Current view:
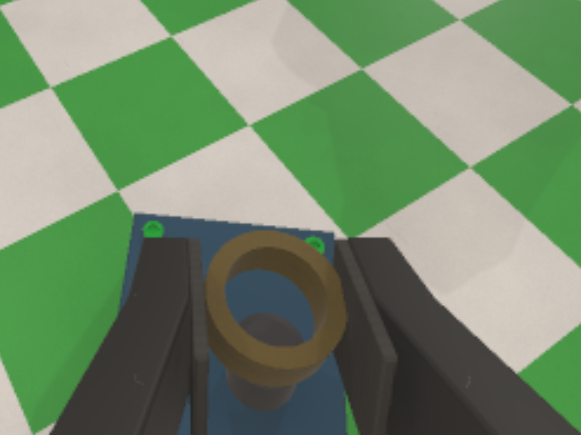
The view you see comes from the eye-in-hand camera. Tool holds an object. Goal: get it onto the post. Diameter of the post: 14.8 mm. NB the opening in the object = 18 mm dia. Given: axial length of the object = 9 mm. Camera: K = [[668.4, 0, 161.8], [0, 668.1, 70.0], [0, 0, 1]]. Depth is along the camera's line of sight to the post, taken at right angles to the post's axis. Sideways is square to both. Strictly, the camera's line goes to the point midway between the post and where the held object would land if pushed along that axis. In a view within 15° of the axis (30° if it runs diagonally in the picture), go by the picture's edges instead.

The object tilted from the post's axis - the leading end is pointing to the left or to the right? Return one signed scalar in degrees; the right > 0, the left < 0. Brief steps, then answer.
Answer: Leading end at [265, 315]
10 mm back along its center line: [277, 291]
If it were straight, that would be at [271, 291]
The difference has a component of 6.0 px to the right
At about 6.02 px/mm, that's 6.0 / 6.02 = 1.0 mm
Its rear end leans asin(1.0 / 10) = 6° that way, so its leading end points to the left
Final answer: -6
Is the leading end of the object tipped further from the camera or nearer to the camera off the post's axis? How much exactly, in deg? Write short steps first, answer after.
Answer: If it were straight, the object would be seen about 24° from end-on
It's seen about 27° from end-on
Its rear end leans 27 - 24 = 3° further from the camera, so its leading end points nearer to the camera
Final answer: Nearer, 3 deg
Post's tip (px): [268, 345]
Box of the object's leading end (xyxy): [198, 253, 332, 387]
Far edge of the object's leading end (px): [281, 258]
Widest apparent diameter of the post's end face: 59 px
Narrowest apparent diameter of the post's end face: 53 px
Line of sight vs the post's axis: 22 deg
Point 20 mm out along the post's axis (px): [281, 301]
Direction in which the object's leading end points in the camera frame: [-0.10, 0.68, 0.73]
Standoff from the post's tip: 11.1 mm
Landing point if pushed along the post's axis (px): [259, 339]
